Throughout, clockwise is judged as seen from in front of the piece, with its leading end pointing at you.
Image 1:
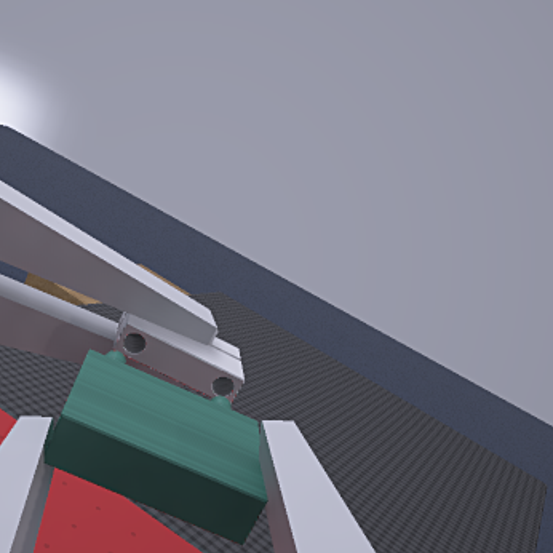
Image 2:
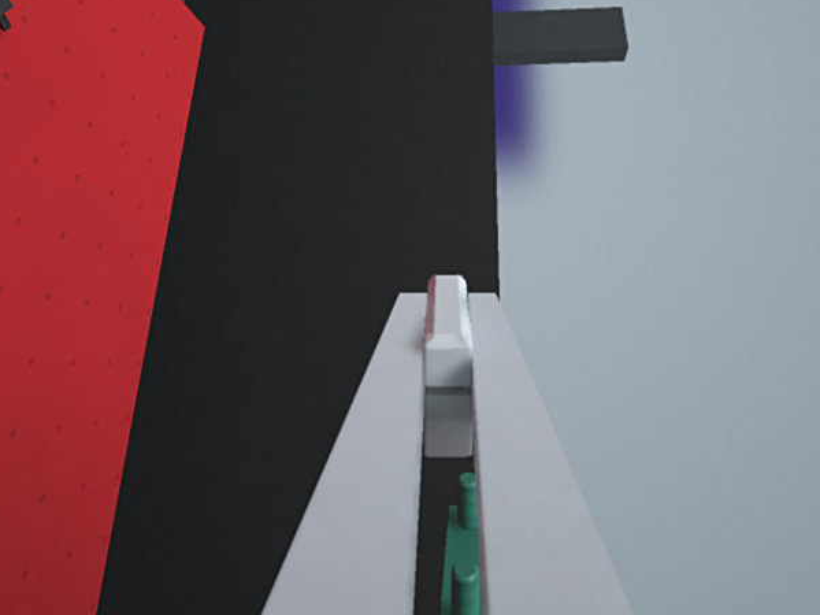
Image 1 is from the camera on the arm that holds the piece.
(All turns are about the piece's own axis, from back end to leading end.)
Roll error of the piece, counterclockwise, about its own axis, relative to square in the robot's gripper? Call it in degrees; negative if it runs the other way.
22
